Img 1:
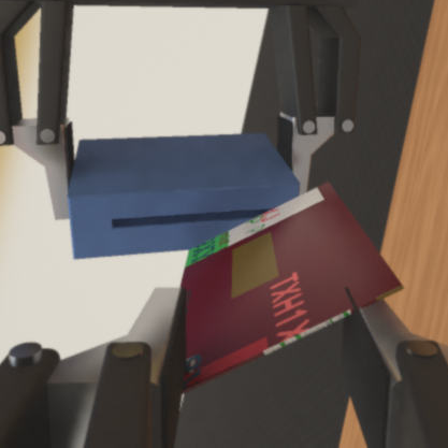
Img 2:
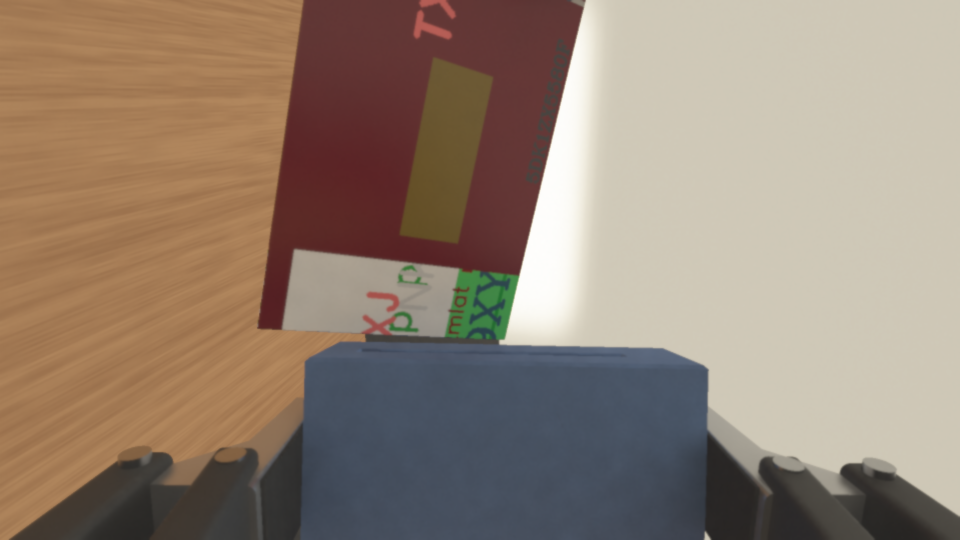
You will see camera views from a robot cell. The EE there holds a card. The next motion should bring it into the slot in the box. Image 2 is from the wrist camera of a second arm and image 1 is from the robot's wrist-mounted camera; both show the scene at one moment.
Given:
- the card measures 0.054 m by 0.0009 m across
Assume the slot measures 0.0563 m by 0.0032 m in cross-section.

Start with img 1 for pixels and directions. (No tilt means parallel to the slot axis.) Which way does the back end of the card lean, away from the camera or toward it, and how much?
Toward the camera, 14.0 degrees.
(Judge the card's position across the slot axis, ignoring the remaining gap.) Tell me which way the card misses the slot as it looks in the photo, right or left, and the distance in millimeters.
Right, 19.7 millimeters
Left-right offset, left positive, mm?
-19.7 mm
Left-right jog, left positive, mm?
19.7 mm
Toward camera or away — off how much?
6.4 mm away from the camera.
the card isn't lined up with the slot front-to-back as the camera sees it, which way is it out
back, away from the camera
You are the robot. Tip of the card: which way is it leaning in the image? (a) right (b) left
a
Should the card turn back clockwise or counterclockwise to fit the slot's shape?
clockwise
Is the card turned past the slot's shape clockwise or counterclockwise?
counterclockwise
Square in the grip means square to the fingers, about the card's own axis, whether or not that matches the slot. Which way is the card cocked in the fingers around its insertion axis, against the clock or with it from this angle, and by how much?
Against the clock, 27.4°
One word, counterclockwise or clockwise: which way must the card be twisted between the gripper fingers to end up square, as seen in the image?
clockwise
